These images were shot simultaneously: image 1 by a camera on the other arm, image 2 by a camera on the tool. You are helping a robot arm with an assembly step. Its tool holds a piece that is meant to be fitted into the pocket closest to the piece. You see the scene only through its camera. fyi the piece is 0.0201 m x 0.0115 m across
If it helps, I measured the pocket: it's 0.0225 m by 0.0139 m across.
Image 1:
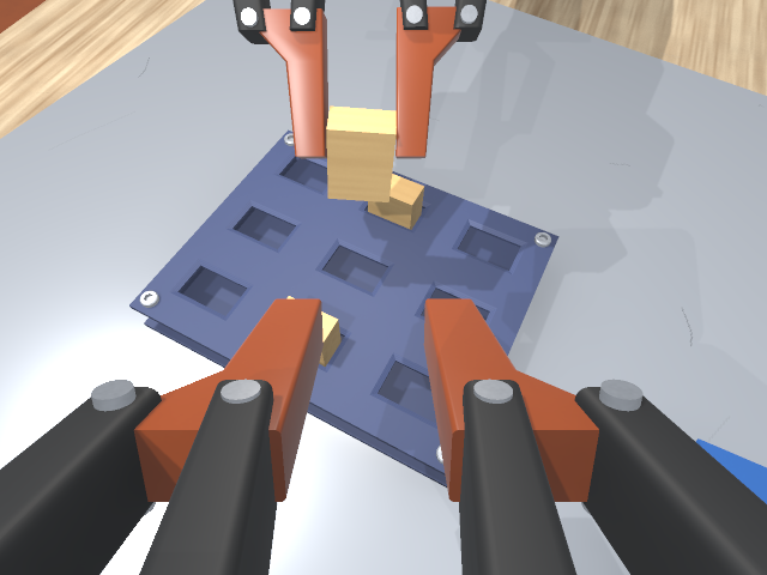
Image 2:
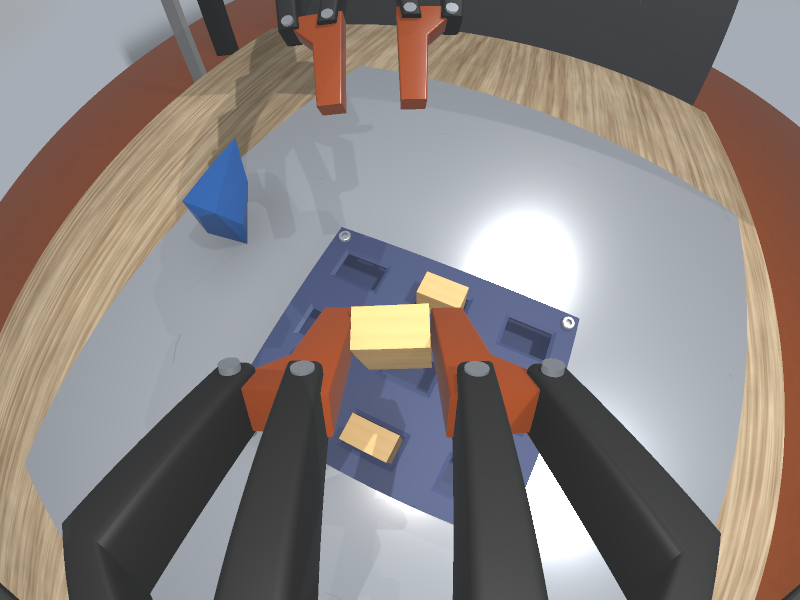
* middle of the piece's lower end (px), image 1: [359, 188]
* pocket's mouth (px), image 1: [355, 266]
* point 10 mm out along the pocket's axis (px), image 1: [354, 251]
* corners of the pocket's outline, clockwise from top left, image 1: [339, 243], [388, 264], [371, 291], [321, 268]
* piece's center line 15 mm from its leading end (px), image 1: [361, 152]
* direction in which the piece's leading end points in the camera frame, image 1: [-0.07, 0.60, 0.80]
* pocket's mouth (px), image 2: [409, 367]
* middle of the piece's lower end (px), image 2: [400, 351]
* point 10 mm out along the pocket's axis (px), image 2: [409, 361]
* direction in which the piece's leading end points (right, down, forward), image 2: [0.10, 0.37, 0.92]
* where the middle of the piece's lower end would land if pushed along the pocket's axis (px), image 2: [404, 380]
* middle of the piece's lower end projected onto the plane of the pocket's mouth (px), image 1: [361, 254]

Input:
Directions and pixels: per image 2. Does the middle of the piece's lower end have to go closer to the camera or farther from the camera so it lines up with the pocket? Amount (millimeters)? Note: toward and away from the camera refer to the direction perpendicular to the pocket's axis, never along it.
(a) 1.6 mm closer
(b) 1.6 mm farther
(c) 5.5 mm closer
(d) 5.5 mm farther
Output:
d

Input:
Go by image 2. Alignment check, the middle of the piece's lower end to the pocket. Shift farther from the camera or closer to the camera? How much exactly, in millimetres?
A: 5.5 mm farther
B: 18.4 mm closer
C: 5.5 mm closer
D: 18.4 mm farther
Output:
A

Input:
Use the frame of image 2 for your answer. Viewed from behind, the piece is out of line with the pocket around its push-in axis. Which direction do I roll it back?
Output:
Clockwise

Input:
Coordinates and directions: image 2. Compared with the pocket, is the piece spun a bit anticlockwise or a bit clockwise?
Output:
anticlockwise

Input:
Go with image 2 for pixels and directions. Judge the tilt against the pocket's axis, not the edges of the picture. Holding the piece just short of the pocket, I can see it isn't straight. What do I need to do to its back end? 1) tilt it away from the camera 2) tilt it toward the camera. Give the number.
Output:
1

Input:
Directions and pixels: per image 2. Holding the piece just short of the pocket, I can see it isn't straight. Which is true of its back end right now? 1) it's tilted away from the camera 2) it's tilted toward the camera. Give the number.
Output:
2

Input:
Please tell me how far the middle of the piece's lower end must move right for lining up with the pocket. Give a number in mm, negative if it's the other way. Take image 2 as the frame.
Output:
2.9

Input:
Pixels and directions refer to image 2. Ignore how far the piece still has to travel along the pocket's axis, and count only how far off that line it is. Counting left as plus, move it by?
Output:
-2.9 mm

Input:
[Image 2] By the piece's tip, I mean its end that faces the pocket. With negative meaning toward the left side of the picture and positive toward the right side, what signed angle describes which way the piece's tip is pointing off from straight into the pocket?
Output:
+3°
